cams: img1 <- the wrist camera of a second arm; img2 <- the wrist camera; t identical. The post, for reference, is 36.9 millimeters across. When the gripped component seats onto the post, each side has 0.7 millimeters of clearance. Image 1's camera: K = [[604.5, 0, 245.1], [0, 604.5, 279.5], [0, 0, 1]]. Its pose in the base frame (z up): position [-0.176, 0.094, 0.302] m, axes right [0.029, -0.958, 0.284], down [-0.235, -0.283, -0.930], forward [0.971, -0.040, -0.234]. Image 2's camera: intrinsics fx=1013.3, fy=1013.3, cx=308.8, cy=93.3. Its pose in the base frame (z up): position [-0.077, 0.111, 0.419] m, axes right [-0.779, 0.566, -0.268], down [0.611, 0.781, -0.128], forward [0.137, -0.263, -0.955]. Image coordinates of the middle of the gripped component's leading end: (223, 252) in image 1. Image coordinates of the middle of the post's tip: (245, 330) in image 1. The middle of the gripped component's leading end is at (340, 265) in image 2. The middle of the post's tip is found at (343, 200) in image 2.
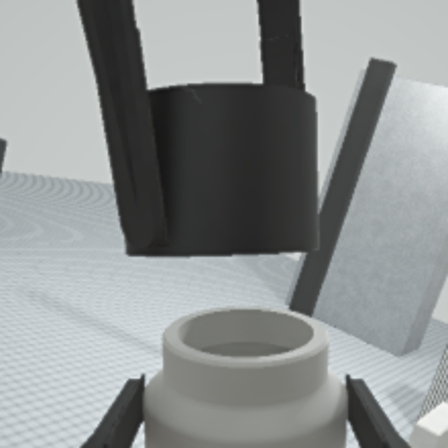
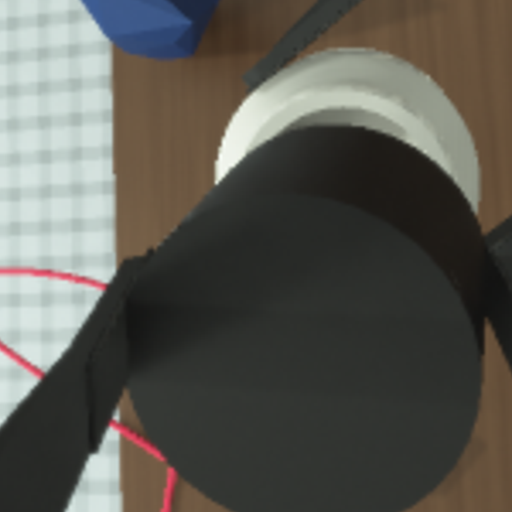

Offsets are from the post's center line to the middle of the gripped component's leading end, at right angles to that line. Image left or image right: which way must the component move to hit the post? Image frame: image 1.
Image right
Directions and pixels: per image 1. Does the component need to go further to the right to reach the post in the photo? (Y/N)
Y
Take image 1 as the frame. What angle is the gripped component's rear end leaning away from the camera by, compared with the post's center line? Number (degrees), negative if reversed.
10.6
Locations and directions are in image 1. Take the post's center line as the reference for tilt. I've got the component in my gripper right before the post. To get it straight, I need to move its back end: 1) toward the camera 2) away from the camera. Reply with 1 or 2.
1
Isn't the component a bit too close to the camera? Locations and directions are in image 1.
No
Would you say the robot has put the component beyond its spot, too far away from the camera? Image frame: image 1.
Yes
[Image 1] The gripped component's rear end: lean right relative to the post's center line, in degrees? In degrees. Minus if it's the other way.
-1.4
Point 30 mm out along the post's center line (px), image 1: (245, 195)
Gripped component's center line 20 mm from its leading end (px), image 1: (220, 160)
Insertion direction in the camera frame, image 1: [0.00, 0.96, 0.27]
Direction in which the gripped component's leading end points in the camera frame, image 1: [0.03, 1.00, 0.09]
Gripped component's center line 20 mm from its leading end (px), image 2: (314, 325)
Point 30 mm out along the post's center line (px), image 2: (335, 242)
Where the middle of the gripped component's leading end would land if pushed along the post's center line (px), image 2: (344, 239)
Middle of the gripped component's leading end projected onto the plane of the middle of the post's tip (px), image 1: (223, 324)
